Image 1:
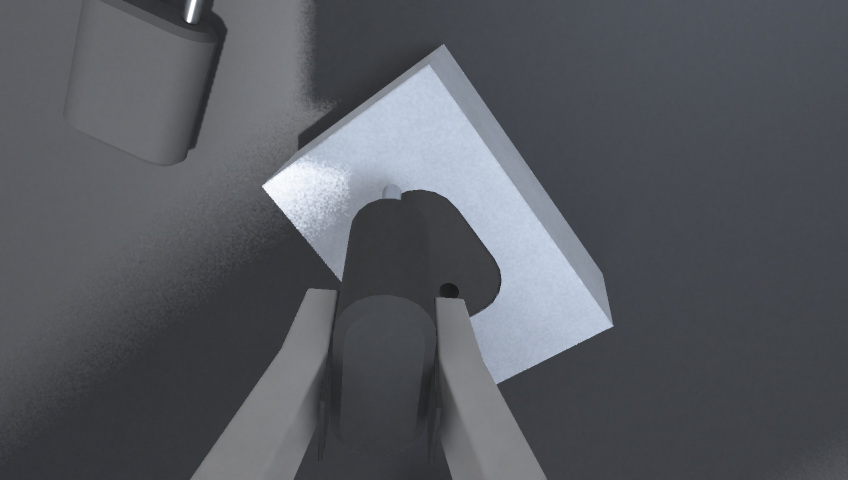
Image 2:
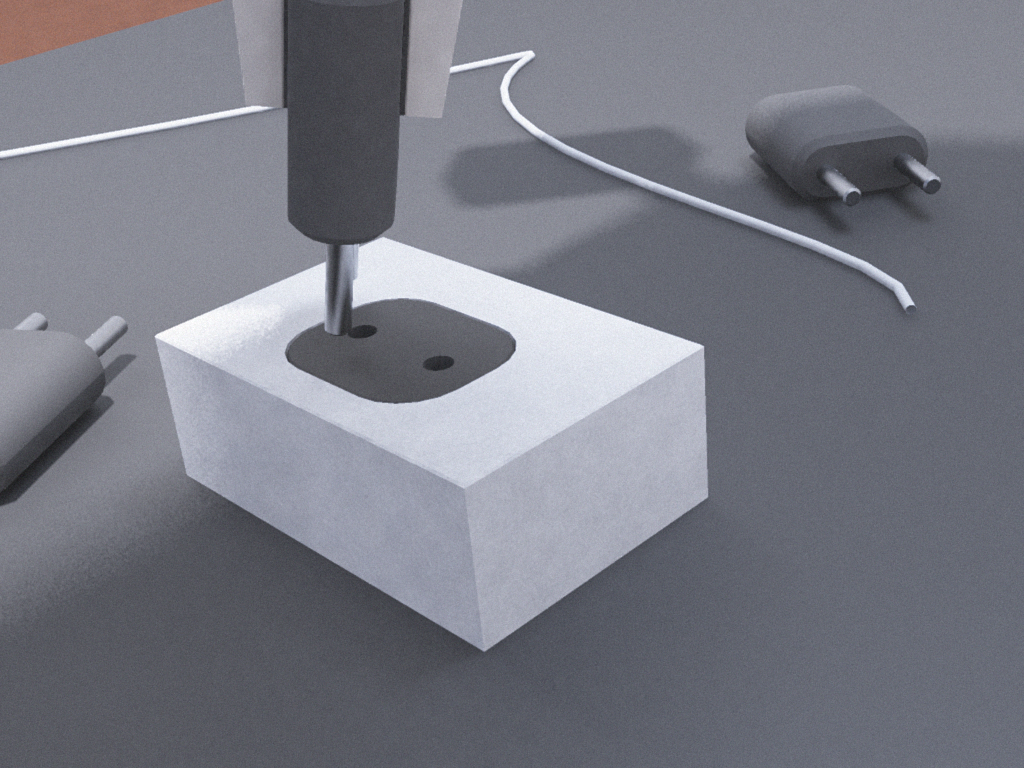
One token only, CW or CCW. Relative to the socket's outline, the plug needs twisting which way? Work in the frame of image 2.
CCW
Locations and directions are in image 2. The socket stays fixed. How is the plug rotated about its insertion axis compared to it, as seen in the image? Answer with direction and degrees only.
clockwise 42 degrees
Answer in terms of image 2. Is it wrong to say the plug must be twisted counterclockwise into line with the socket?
No
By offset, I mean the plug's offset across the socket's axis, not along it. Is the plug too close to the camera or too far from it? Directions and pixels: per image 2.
Too far
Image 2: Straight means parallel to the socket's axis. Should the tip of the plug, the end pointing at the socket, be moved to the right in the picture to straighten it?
Yes
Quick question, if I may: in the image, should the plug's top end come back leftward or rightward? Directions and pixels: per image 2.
It should come back 9° leftward.
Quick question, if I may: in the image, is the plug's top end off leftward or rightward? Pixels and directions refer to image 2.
It is off 9° rightward.
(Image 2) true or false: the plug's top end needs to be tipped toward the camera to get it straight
false
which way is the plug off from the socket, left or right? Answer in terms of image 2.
left
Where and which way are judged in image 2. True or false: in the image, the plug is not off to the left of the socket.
False
